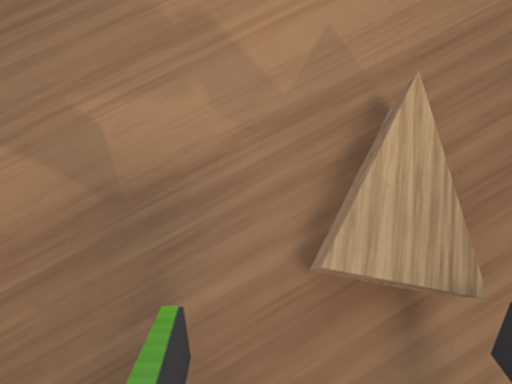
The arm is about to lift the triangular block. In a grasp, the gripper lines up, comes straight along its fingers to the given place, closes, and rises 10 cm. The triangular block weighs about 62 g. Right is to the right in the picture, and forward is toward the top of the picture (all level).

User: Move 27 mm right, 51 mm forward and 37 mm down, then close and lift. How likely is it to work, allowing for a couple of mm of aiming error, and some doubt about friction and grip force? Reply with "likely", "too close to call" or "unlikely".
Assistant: likely

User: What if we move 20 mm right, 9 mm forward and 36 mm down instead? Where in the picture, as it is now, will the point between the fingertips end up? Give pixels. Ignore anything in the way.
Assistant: (368, 296)

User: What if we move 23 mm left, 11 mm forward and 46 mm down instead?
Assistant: (268, 292)

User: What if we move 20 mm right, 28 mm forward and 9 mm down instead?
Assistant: (386, 246)
